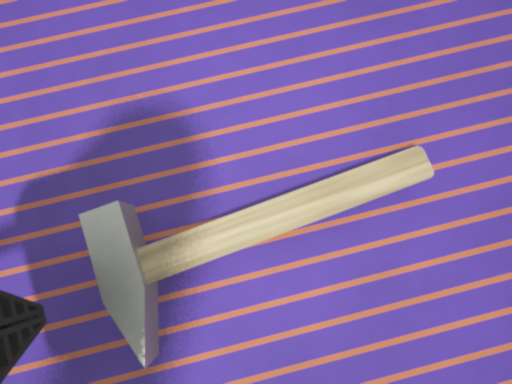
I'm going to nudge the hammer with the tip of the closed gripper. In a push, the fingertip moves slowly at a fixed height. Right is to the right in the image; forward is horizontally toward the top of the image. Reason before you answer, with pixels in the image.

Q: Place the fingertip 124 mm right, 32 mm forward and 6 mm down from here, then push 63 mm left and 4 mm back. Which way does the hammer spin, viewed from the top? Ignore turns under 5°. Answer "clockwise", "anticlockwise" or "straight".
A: Center of mass: [144, 261]
Path: [274, 254] to [158, 262]
Looking along the push, its line passes 1 mm left of the center of mass.
The fingertip meets that side 74° from head-on, so it slides along it, and the force ends up right of the center of mass.
That turns it counterclockwise.
Answer: anticlockwise
